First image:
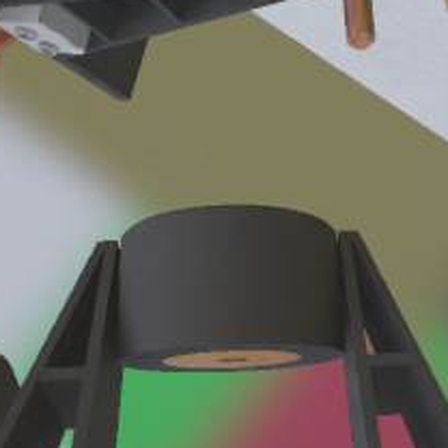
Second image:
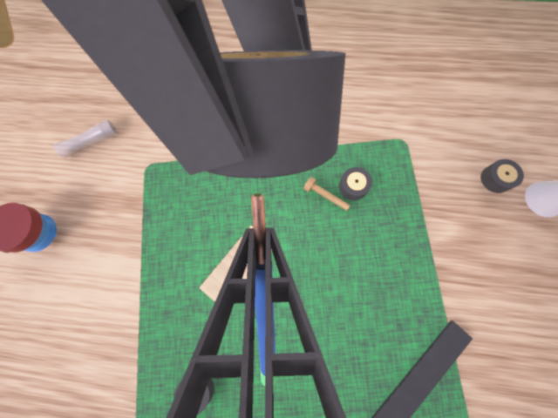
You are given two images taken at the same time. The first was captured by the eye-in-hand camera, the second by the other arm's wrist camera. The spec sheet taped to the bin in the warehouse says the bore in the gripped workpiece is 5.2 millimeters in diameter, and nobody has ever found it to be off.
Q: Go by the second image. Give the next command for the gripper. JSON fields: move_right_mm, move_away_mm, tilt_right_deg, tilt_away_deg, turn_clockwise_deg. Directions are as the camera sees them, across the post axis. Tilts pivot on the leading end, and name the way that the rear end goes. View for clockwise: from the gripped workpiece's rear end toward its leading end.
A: {"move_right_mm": -2.1, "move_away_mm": 28.2, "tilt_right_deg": 0, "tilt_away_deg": 0, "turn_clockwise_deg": 0}
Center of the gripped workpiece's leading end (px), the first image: [229, 237]
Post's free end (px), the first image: [361, 45]
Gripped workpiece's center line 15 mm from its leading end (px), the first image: [231, 324]
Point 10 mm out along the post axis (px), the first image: [366, 98]
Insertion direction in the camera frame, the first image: [-0.04, -0.94, 0.35]
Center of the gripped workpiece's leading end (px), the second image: [261, 148]
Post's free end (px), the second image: [257, 195]
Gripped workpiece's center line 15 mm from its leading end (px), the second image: [258, 83]
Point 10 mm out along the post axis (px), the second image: [256, 170]
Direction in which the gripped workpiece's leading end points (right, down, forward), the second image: [0.02, 0.86, 0.51]
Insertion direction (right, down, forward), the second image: [0.02, 0.86, 0.51]
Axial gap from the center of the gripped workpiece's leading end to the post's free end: 27.9 mm
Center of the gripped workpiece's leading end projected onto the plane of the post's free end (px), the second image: [266, 238]
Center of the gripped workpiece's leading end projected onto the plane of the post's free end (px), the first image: [226, 93]
